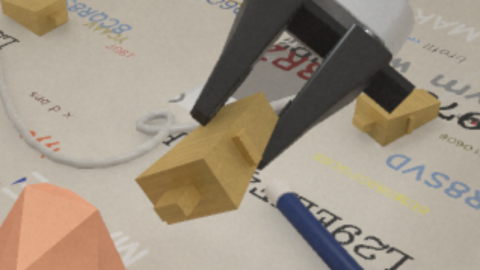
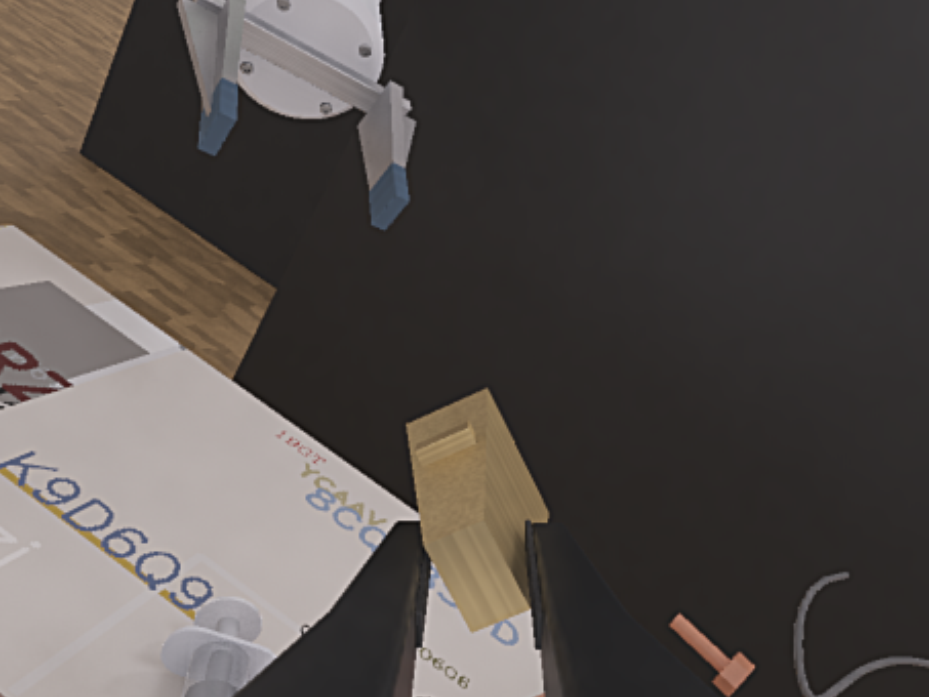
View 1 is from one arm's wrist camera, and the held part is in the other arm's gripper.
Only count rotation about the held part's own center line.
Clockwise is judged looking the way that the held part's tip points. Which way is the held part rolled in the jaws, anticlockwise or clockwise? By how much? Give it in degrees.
26° anticlockwise

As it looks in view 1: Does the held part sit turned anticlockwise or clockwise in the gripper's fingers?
clockwise

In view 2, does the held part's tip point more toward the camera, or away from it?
away

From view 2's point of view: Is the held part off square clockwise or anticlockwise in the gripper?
anticlockwise

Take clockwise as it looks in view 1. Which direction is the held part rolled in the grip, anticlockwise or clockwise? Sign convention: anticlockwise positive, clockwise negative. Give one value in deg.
-26

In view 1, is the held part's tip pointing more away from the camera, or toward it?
toward
